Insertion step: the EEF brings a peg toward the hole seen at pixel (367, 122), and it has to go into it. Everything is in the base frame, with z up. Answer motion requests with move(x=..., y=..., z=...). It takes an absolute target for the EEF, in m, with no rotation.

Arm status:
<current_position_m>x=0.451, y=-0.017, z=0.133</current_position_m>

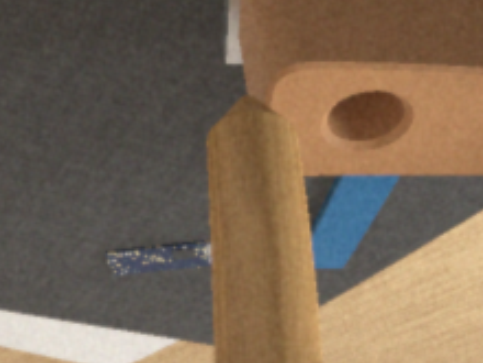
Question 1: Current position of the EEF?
x=0.451, y=-0.017, z=0.133
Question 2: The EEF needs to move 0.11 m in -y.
move(x=0.451, y=-0.127, z=0.133)
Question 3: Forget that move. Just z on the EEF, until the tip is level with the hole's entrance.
move(x=0.451, y=-0.017, z=0.131)
